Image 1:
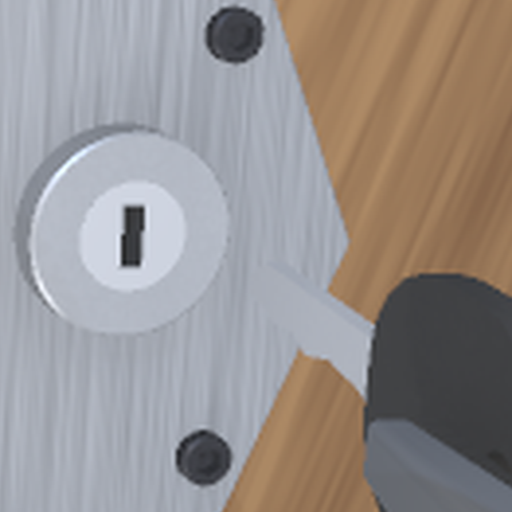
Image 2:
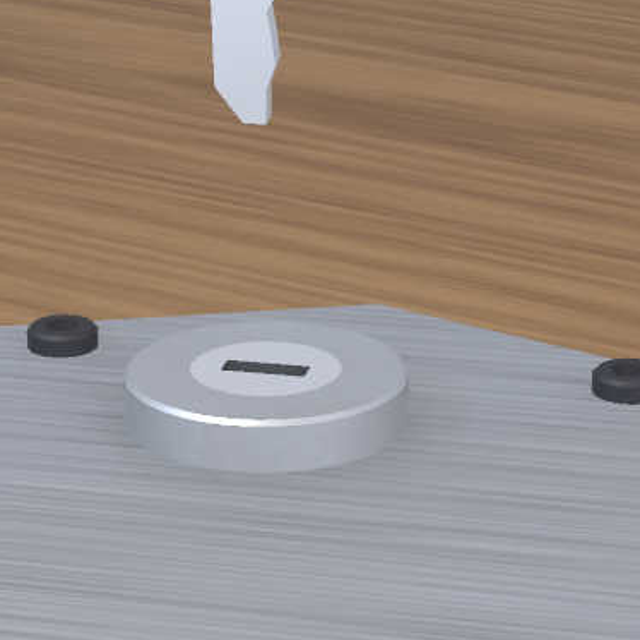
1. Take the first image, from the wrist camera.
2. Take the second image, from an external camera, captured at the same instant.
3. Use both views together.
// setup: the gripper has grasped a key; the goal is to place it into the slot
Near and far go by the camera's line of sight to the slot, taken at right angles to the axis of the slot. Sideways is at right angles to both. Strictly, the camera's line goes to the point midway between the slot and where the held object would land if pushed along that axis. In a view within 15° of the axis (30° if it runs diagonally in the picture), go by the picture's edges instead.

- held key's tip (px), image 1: (259, 284)
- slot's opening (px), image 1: (132, 236)
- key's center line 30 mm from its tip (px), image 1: (422, 408)
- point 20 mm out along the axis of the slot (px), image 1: (234, 294)
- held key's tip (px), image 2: (257, 119)
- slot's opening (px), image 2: (265, 368)
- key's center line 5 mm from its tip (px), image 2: (255, 61)
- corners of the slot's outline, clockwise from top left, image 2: (227, 359), (311, 366), (304, 377), (220, 370)
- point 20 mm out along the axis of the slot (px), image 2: (263, 132)
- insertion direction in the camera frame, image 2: [0.02, 0.94, 0.35]
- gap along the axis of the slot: 20.4 mm
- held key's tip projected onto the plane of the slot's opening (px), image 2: (259, 358)
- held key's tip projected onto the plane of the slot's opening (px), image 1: (152, 225)
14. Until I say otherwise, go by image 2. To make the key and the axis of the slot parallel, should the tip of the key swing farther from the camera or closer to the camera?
closer
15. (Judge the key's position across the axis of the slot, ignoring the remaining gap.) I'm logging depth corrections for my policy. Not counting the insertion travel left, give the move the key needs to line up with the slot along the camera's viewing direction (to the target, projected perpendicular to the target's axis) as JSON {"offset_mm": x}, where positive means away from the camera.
{"offset_mm": -2.4}
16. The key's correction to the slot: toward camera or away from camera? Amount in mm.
Toward camera, 2.4 mm.
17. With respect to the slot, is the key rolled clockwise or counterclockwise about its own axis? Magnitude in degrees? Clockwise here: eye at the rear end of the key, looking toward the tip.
0°
